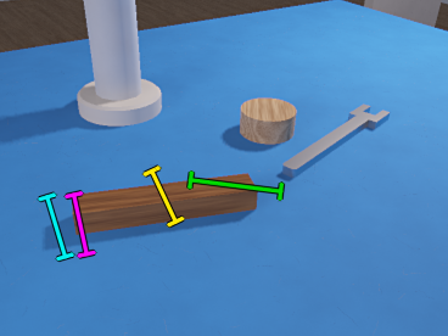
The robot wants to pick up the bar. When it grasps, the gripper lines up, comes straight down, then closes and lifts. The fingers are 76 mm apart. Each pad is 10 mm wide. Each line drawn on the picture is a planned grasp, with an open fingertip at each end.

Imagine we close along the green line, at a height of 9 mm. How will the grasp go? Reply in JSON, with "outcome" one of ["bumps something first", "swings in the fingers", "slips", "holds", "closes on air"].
{"outcome": "slips"}
